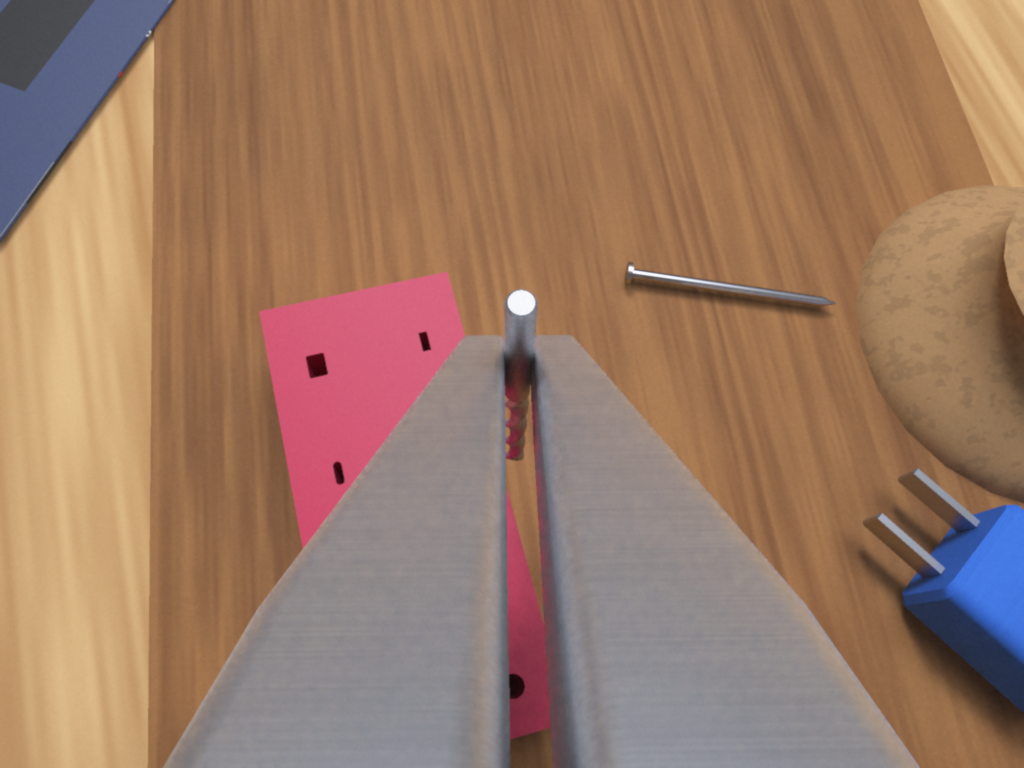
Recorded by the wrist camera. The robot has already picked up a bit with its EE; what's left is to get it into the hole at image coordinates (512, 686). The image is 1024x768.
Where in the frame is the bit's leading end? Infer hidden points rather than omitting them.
[513, 456]
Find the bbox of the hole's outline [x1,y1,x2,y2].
[501, 673, 524, 699]
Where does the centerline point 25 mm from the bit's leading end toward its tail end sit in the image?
[516, 410]
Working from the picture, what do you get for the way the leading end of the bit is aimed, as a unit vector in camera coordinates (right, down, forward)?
[-0.01, 0.36, 0.93]
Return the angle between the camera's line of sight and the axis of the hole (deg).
4
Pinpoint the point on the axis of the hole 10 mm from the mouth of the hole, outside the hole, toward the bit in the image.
[517, 687]
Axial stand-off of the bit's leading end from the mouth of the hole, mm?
Can't tell exactly when looking along the axis: roughly 0 to 6 mm. A side view would settle it.
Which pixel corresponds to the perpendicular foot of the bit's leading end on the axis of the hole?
[513, 686]
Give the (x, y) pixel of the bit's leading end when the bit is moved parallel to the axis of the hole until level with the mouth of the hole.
[513, 457]
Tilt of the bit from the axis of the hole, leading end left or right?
Right
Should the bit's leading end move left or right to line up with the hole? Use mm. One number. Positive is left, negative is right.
0
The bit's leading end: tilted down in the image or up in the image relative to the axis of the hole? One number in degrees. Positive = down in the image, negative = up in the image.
1
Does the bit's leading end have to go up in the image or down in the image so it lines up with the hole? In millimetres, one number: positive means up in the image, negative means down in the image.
-39
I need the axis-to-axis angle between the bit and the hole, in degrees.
3
